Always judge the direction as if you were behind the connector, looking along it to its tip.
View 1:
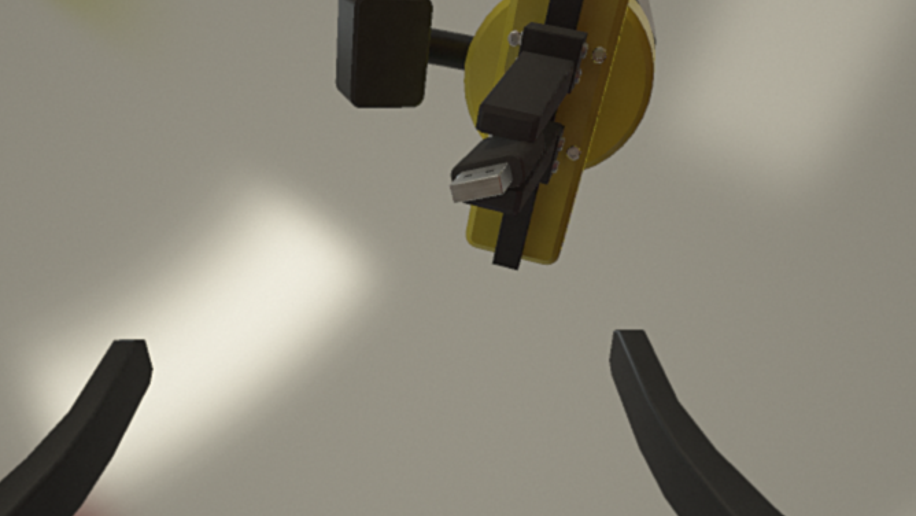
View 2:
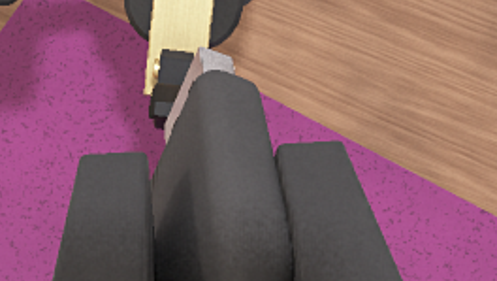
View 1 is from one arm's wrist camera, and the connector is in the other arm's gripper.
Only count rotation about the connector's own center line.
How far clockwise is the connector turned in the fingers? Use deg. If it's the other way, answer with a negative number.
+25
